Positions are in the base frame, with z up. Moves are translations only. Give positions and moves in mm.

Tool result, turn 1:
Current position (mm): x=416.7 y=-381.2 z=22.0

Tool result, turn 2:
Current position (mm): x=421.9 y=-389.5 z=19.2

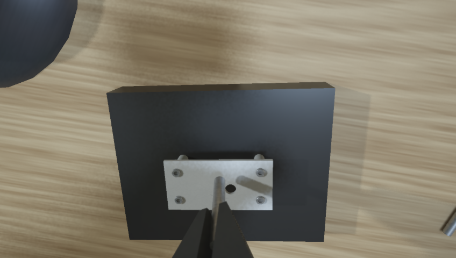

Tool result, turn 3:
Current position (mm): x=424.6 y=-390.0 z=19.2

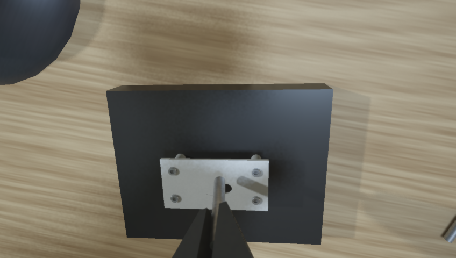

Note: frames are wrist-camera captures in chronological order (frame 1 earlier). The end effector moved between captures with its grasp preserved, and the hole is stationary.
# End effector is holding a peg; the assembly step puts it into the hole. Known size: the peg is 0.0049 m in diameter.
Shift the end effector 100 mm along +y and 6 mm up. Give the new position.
x=424.6 y=-290.0 z=25.2
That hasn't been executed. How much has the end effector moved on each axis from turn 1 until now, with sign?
x=7.9 y=-8.8 z=-2.8
